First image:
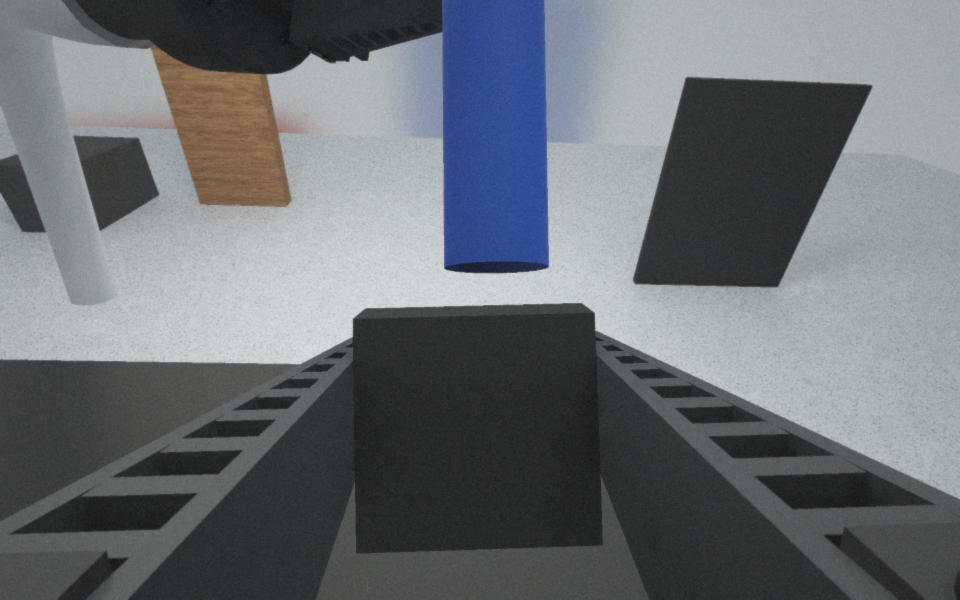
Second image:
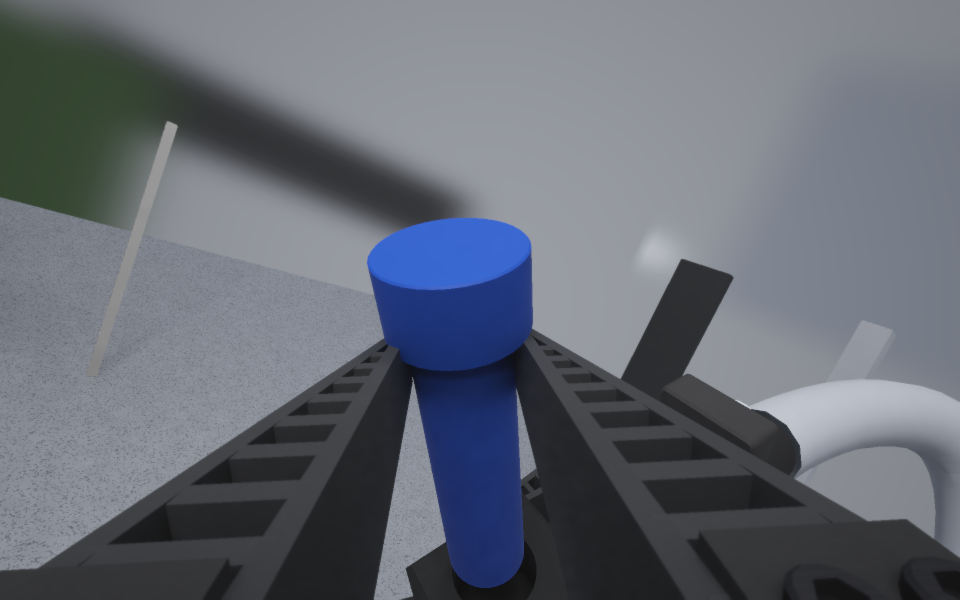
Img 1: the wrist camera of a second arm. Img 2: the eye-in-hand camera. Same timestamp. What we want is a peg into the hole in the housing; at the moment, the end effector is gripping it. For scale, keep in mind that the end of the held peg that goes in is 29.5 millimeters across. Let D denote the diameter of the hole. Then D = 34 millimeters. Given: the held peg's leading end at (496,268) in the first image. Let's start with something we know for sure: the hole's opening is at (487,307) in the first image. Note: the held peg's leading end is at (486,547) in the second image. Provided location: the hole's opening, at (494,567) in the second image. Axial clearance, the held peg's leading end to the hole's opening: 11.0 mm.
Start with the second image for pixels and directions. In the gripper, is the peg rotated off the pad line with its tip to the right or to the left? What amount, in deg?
4° right
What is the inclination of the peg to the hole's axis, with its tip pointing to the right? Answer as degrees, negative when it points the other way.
1
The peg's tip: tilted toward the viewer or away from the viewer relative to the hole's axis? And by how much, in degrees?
0°
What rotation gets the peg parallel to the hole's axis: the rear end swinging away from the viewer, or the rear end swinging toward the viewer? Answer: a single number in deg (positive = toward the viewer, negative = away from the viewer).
0
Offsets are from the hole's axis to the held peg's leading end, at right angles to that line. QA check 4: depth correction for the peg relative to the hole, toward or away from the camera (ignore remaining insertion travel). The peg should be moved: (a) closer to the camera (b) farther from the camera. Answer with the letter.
a
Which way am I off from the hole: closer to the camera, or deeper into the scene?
Deeper into the scene.
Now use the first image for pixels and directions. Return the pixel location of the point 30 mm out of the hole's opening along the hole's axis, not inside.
(484,200)
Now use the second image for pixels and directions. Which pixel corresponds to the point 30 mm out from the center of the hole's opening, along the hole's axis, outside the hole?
(490,523)
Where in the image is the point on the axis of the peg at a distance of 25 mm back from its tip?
(481,508)
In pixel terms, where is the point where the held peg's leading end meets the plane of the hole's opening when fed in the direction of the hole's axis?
(487,563)
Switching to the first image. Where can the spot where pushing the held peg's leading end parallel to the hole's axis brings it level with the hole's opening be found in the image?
(497,307)
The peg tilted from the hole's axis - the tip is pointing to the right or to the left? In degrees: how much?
1° left
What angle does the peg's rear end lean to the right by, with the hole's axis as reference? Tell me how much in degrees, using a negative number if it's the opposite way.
1
